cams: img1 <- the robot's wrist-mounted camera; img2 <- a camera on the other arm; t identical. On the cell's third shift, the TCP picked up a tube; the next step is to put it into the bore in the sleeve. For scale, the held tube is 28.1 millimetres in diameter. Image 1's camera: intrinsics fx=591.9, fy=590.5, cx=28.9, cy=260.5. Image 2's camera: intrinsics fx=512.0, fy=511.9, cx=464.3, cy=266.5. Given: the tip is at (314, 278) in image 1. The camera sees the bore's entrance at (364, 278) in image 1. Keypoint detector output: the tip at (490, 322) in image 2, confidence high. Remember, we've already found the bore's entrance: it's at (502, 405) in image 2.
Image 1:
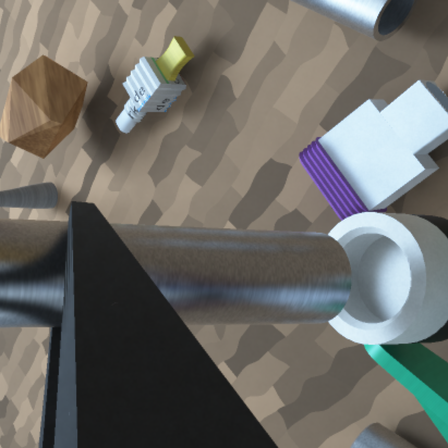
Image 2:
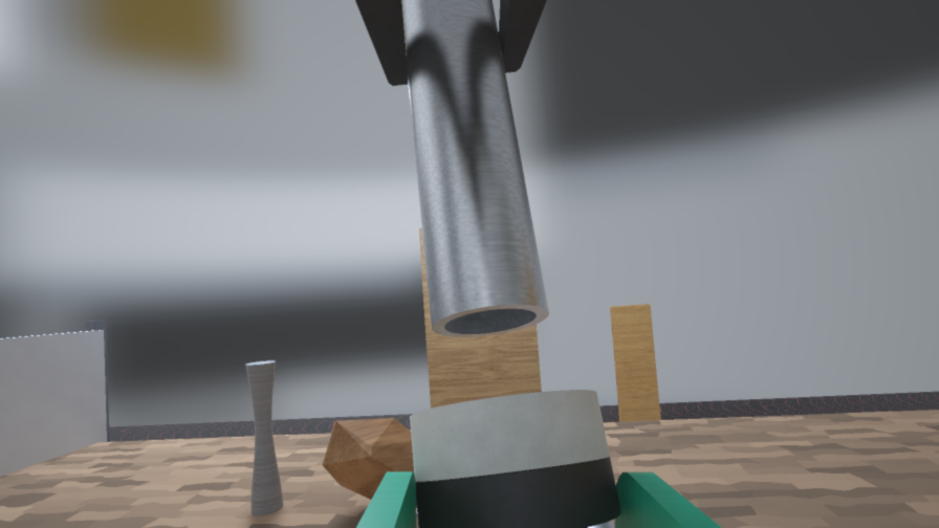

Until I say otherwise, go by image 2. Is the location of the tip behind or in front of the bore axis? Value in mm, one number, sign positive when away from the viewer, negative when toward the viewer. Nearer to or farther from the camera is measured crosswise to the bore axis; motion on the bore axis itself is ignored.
0.0

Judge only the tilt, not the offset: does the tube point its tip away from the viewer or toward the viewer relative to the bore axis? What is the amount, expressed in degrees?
0°

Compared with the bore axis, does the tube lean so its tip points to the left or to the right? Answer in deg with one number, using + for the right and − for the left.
0
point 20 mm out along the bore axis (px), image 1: (313, 277)
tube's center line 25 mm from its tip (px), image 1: (245, 276)
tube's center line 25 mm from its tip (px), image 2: (477, 227)
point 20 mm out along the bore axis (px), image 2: (490, 320)
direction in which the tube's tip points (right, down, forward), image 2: [0.12, 0.93, -0.35]
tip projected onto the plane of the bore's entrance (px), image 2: (502, 405)
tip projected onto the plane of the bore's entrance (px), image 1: (364, 278)

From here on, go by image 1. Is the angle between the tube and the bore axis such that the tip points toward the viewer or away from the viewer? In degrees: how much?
0°
